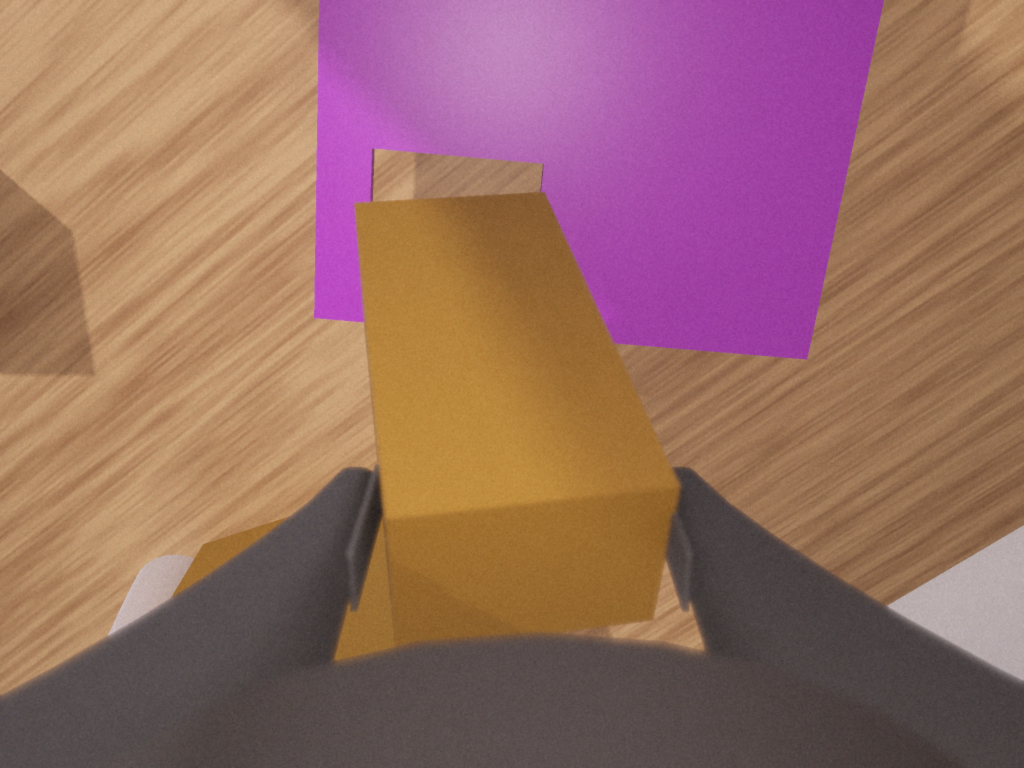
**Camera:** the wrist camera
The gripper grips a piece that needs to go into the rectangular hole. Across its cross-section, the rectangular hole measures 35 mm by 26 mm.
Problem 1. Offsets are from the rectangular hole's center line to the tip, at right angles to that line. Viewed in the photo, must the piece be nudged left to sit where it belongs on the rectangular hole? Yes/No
Yes
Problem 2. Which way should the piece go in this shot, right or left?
It should go left.
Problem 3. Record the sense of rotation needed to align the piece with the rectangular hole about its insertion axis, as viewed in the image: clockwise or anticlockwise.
clockwise
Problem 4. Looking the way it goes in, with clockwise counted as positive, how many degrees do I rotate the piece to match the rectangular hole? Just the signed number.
+5.0
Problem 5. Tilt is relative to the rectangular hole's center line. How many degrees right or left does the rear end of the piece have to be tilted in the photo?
10.1° left.
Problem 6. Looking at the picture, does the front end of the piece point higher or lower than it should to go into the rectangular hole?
higher
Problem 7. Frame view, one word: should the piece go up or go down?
up
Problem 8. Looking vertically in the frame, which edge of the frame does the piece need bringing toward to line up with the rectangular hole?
The top edge
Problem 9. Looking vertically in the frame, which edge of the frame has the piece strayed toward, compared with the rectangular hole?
The bottom edge
